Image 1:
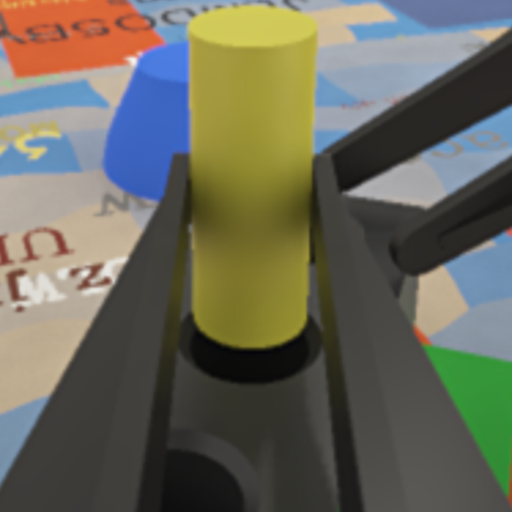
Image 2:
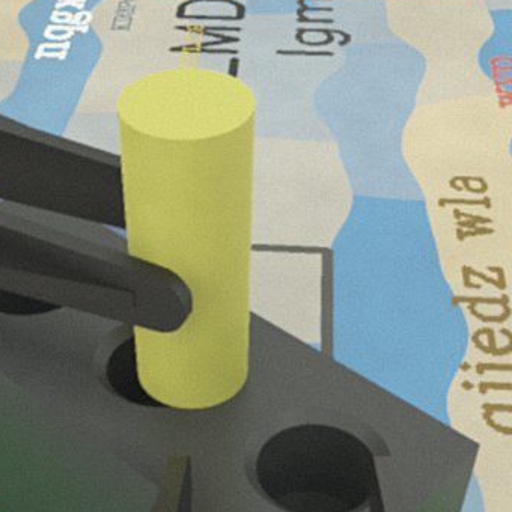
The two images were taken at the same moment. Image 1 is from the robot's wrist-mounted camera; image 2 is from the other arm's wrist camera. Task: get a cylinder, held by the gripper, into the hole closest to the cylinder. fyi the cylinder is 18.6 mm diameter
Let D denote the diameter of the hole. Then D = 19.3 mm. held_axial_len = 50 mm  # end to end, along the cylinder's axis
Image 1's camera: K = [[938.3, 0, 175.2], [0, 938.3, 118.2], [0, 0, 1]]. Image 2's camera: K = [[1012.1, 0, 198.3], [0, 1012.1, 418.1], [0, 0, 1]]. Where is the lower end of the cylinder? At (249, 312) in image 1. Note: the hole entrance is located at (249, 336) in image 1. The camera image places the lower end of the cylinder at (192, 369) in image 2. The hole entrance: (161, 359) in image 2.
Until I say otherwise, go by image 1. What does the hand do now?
Shift the cylinder 6 mm closer to the camera. Then guide it straight in.
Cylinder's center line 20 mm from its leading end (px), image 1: (250, 206)
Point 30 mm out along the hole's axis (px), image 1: (250, 168)
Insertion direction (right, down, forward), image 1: [0.03, 0.91, 0.41]
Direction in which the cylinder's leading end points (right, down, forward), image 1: [0.02, 0.91, 0.41]
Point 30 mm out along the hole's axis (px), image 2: (153, 214)
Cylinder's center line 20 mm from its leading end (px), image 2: (190, 276)
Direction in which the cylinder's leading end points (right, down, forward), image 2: [0.01, 0.68, 0.73]
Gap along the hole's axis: 0 mm
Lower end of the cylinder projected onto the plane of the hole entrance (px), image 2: (192, 369)
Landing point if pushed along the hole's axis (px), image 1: (249, 313)
